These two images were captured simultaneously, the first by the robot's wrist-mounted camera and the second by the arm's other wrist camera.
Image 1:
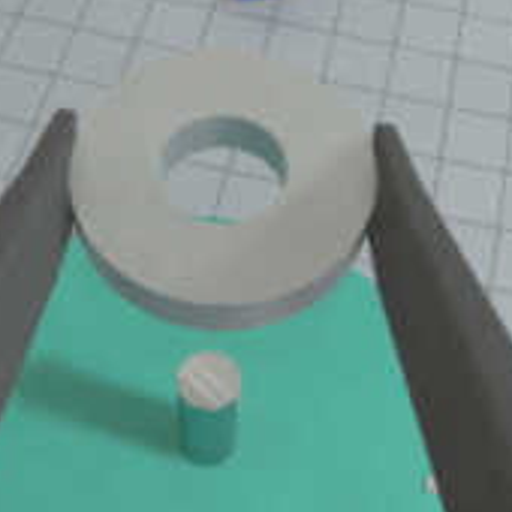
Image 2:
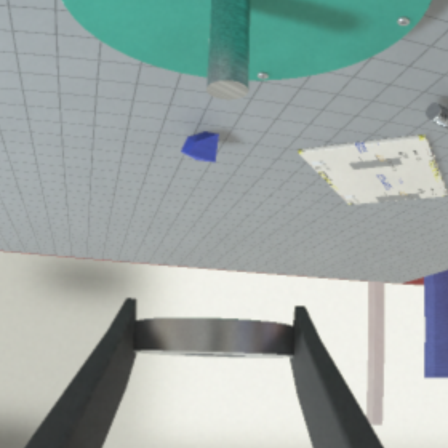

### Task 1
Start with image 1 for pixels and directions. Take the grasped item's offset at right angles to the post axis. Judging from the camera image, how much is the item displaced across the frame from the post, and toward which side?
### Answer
1.1 mm toward the right

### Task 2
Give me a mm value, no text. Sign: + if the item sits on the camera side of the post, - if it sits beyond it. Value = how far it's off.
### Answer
1.8

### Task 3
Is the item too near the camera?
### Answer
Yes
